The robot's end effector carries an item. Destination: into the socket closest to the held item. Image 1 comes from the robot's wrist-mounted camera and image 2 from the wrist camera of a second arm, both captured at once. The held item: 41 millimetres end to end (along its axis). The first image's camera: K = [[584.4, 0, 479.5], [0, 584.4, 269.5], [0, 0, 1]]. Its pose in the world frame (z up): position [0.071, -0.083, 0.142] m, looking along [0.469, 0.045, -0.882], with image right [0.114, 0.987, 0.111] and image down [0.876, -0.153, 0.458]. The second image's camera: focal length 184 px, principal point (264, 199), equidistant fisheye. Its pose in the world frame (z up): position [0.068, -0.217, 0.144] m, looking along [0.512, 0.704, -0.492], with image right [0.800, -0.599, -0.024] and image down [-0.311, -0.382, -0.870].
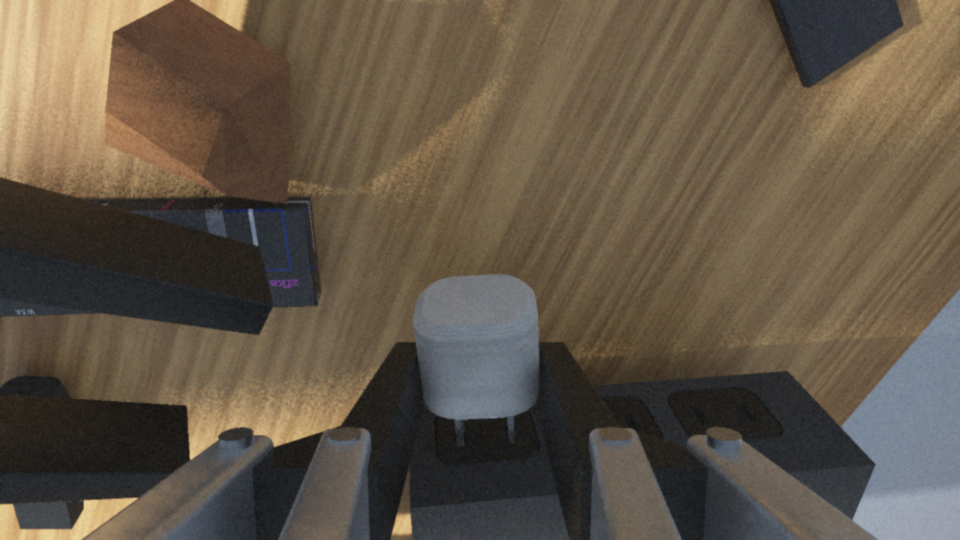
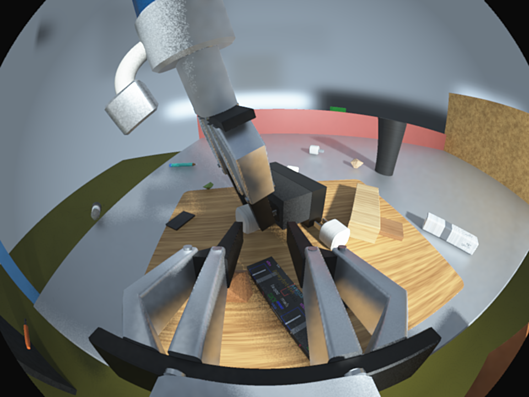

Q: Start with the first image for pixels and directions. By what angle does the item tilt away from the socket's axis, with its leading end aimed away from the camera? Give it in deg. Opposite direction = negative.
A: 1
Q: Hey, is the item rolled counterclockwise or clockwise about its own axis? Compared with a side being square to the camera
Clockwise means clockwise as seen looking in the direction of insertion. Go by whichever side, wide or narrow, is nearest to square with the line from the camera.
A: Clockwise
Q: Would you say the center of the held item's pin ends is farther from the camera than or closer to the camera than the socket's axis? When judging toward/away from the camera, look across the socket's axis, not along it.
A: Closer
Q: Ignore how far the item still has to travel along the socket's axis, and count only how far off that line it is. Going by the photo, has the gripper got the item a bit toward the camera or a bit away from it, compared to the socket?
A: A bit toward the camera, 1.9 mm.
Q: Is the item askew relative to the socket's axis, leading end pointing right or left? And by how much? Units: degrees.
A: Right, 4°
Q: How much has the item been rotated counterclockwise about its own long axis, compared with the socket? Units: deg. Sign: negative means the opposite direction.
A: -6
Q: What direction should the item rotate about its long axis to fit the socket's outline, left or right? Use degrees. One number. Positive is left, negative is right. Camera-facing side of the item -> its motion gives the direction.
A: -6
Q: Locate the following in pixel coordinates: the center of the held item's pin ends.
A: (486, 436)
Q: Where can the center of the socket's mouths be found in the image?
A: (485, 433)
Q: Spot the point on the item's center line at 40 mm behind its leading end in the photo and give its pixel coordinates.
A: (474, 302)
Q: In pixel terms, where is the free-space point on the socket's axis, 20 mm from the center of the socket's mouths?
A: (485, 370)
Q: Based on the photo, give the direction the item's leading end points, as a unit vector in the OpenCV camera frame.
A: [0.07, 0.87, 0.48]
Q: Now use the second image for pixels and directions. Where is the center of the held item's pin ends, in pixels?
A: (272, 209)
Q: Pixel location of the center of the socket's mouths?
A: (273, 210)
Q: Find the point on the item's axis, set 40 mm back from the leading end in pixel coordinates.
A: (241, 221)
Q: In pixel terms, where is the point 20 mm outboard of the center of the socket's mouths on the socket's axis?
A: (257, 215)
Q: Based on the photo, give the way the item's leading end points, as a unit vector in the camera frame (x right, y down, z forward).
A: [0.83, -0.28, 0.49]
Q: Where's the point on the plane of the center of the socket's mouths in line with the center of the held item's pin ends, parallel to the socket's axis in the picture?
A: (273, 209)
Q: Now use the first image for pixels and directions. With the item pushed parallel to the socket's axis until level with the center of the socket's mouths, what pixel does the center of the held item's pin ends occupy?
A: (486, 438)
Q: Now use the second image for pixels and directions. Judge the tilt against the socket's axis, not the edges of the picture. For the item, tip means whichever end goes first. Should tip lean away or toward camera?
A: toward
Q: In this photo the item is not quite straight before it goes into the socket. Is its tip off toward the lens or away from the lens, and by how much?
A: Away from the lens, 3°
